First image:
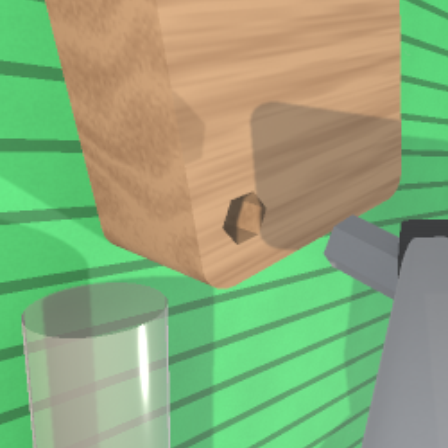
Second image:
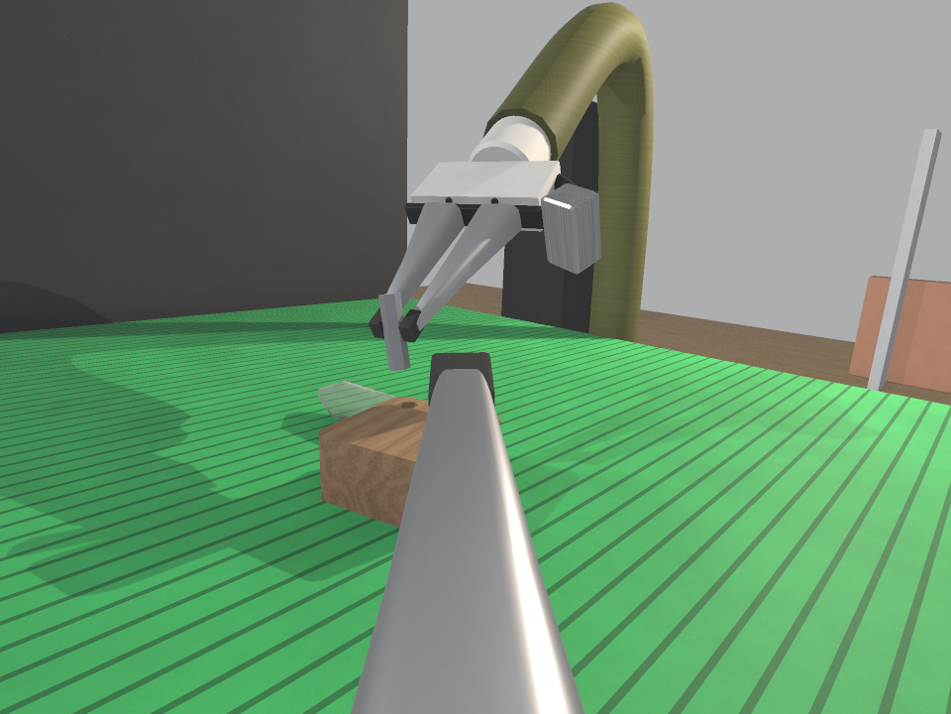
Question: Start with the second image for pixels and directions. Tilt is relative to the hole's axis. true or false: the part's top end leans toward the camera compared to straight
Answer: false

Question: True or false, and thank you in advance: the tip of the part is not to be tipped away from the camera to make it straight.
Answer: False

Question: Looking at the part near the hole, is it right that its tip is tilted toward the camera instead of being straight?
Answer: Yes

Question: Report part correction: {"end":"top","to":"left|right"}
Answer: {"end":"top","to":"right"}

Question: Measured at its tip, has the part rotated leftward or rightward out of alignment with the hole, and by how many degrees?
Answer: Rightward, 8°

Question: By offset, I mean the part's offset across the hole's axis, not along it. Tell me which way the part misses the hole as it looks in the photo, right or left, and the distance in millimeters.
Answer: Left, 5 millimeters

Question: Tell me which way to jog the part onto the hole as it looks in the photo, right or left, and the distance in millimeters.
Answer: Right, 5 millimeters

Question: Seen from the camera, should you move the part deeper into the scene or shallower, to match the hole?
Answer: Deeper

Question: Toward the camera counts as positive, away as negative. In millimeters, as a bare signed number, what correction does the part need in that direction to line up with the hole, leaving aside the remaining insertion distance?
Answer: -4

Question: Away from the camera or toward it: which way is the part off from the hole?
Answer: toward
